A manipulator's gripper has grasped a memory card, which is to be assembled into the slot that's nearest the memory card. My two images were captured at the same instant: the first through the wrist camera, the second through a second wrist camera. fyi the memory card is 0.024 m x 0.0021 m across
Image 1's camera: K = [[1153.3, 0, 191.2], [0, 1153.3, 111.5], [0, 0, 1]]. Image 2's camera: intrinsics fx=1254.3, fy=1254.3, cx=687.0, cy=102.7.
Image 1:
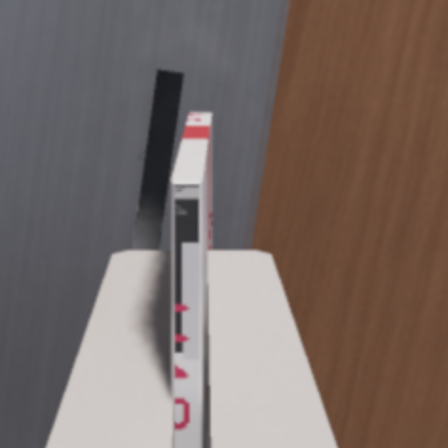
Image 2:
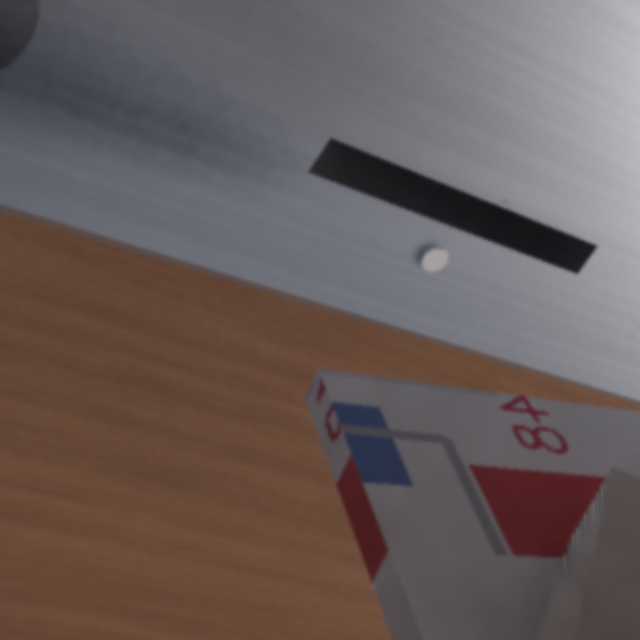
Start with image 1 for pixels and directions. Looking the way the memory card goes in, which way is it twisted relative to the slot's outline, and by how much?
Counterclockwise, 8°

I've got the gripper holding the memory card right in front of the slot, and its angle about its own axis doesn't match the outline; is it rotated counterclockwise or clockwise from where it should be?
It's rotated 8° counterclockwise from where it should be.

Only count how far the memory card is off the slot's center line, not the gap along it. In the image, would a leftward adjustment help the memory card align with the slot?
Yes

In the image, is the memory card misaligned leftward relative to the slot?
No

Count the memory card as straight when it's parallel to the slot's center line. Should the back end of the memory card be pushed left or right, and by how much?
Right, 3°

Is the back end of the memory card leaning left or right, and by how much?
Left, 3°

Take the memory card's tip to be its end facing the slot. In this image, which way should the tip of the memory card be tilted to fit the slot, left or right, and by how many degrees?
Left, 3 degrees

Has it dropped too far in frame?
Yes
